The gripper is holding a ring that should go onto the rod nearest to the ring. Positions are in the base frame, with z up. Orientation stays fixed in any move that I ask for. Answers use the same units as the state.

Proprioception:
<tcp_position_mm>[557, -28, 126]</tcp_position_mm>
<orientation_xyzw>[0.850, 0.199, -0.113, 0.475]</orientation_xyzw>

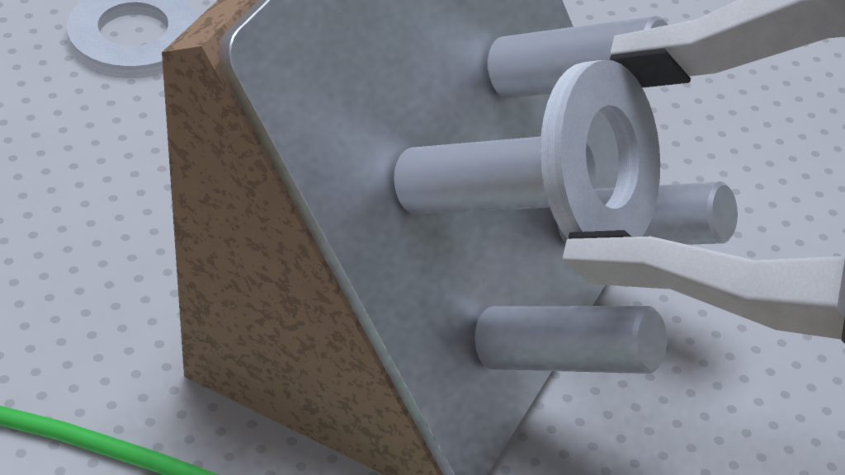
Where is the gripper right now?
[557, -28, 126]
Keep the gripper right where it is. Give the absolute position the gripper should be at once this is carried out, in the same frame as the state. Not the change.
[557, -28, 126]
